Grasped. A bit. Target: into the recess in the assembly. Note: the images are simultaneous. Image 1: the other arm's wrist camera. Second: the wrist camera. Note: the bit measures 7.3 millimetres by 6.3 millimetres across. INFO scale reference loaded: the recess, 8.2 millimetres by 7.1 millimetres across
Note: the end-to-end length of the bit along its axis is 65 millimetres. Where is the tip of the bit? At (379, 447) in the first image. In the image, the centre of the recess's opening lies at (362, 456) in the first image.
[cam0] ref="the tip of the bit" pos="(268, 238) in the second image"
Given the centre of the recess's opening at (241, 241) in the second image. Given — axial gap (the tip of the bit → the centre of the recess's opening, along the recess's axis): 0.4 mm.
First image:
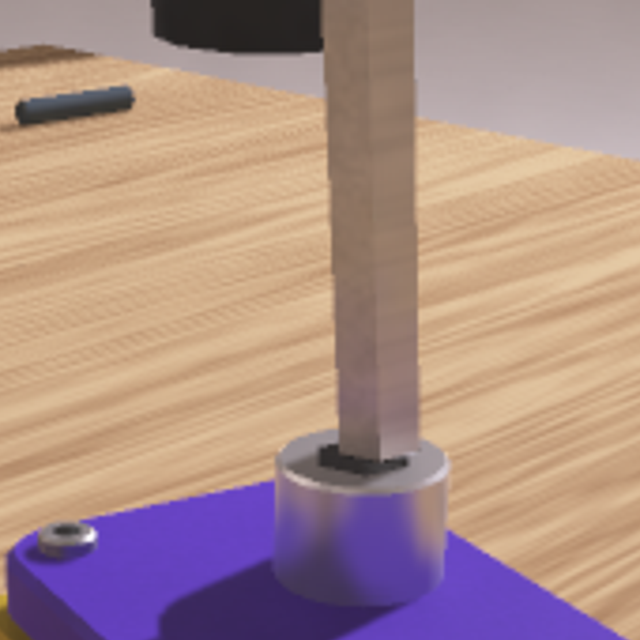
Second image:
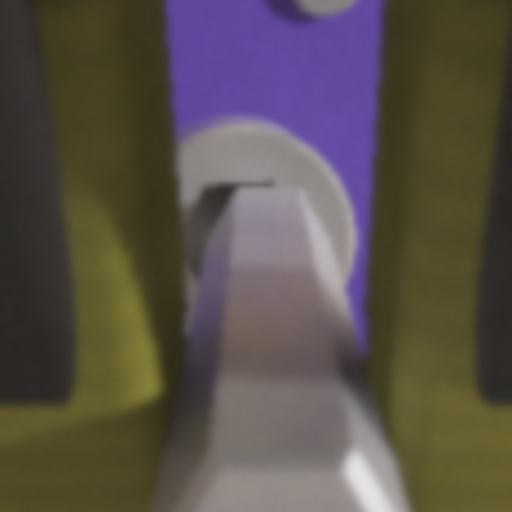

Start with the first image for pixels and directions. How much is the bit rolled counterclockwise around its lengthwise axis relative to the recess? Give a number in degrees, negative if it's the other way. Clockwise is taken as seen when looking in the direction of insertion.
-2
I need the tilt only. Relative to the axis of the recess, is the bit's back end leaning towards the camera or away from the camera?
Towards
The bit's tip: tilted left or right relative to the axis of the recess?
Right
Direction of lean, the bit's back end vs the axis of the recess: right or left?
Left
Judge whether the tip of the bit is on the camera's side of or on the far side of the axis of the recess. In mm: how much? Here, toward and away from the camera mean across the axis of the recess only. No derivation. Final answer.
Far side, 1.0 mm
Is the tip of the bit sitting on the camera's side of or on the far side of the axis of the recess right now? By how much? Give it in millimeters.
Far side, 1.0 mm
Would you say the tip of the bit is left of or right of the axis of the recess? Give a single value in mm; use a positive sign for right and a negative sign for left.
1.3
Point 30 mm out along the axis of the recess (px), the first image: (378, 51)
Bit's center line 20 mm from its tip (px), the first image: (372, 192)
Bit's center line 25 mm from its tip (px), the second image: (271, 309)
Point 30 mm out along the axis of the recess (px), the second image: (288, 329)
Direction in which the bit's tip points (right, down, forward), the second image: [0.02, -0.26, 0.97]
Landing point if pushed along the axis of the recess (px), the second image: (268, 238)
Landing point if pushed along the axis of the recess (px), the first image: (379, 452)
